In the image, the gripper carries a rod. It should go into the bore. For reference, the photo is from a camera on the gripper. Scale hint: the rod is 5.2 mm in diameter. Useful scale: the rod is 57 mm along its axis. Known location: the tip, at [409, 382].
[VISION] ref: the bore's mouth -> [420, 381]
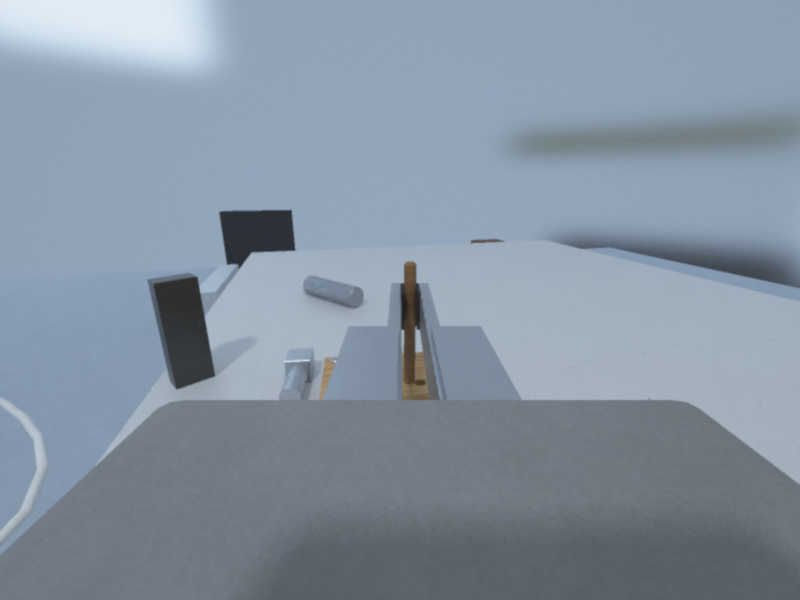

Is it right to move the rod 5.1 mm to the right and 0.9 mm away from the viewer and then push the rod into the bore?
Yes. It's already straight, so go ahead.
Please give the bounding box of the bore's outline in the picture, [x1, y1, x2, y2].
[414, 378, 426, 385]
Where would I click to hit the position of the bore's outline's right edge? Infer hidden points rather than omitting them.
[426, 382]
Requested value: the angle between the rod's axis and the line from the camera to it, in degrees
59
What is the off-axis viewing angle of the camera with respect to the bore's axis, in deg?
59
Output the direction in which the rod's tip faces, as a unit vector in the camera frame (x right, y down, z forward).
[0.00, 0.95, 0.31]
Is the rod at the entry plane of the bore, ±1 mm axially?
yes
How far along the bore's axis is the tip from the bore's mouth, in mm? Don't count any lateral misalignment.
0.1 mm
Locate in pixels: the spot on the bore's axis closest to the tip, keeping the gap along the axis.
[420, 381]
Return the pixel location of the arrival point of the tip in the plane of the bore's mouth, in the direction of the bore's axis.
[409, 382]
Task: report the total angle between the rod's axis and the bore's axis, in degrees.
0
